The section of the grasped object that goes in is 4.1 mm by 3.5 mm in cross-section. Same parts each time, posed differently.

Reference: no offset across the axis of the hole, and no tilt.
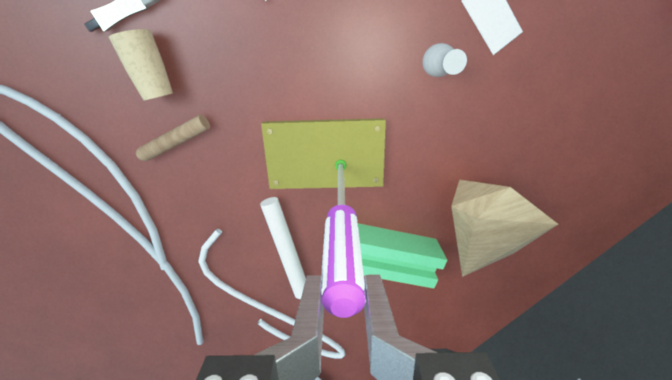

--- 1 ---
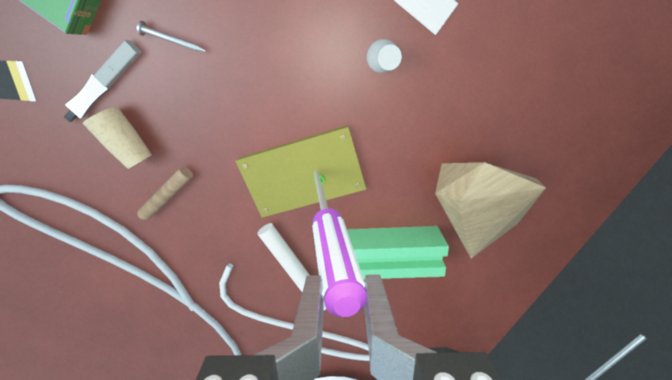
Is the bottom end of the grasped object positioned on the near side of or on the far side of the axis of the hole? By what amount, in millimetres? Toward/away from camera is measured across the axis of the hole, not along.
Near side, 6.3 mm
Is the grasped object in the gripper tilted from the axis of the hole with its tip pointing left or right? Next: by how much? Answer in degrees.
Left, 8°
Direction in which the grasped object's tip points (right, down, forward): [-0.14, -0.38, 0.92]
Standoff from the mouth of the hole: 1.9 mm

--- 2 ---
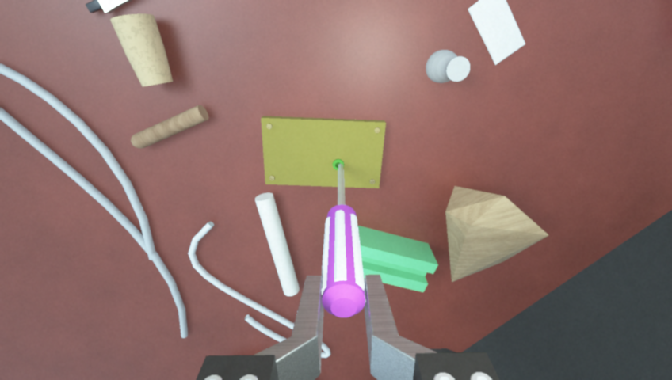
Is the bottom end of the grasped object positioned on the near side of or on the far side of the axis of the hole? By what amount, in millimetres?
Far side, 0.5 mm
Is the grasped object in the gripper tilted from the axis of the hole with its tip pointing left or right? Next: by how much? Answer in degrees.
0°
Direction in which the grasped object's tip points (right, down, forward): [0.01, -0.42, 0.91]
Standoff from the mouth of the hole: 0.1 mm

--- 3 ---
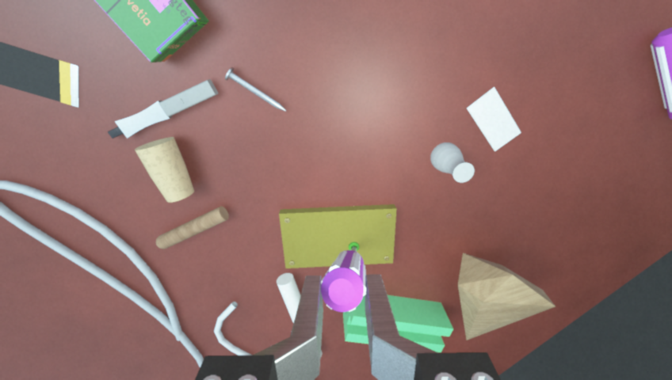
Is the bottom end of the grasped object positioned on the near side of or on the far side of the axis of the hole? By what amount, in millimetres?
0.0 mm
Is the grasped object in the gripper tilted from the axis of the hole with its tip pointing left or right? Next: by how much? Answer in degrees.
Right, 3°
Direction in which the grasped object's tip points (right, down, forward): [0.09, 0.09, 0.99]
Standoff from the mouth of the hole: 1.6 mm

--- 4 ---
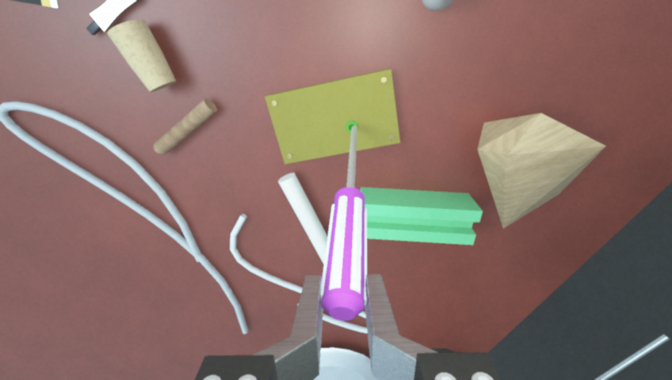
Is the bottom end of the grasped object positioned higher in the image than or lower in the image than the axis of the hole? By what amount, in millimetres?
Higher, 1.1 mm
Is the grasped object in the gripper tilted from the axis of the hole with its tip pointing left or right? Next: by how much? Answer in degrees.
Right, 2°
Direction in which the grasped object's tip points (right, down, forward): [0.08, -0.62, 0.78]
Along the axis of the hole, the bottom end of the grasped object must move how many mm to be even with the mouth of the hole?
Can't tell exactly from nearly end-on: probably 0 to 18 mm. A side view would settle it.

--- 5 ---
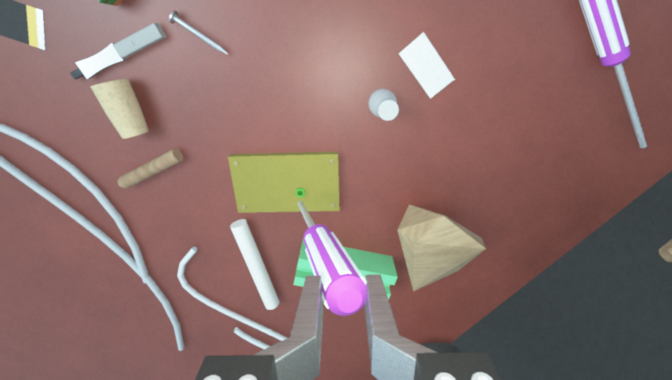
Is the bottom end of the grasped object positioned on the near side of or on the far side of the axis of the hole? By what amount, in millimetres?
Near side, 2.8 mm
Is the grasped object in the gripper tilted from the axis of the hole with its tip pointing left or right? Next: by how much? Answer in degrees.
Left, 10°
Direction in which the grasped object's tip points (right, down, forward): [-0.23, -0.20, 0.95]
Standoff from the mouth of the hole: 21.6 mm
